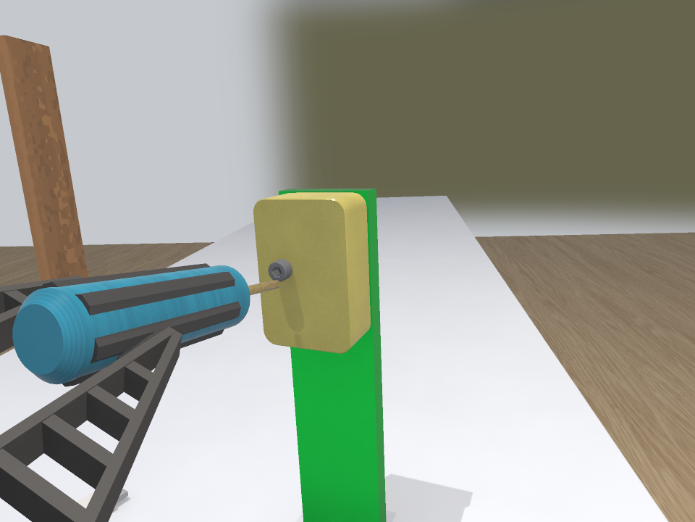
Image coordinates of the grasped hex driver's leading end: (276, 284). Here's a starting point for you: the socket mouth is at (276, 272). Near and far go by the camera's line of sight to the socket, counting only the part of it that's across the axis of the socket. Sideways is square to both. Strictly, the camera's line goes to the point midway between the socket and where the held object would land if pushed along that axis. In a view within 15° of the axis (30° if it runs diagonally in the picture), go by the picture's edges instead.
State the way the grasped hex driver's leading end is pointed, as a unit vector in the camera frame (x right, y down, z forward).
[0.36, -0.07, 0.93]
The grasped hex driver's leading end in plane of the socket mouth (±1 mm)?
yes
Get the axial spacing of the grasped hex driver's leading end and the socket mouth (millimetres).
0.4 mm
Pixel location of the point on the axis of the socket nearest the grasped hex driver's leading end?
(276, 272)
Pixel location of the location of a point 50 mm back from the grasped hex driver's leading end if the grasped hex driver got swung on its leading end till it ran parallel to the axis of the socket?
(194, 327)
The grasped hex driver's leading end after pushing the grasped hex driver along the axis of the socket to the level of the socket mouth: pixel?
(277, 283)
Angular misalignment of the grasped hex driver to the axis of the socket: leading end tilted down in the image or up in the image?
down
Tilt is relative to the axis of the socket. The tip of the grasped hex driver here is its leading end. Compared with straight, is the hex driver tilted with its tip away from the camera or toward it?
It's tilted with its tip away from the camera.
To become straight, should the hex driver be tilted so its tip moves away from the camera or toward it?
It should be tilted so its tip moves toward the camera.
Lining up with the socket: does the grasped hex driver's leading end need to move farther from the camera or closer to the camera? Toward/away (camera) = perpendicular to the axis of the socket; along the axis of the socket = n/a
closer
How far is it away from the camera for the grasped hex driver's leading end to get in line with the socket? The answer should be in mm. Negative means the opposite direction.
-2.3
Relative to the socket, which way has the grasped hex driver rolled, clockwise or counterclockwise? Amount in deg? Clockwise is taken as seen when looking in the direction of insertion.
Can't tell exactly from this view: somewhere between 32° clockwise and 1° clockwise. A closer look or another angle would help.
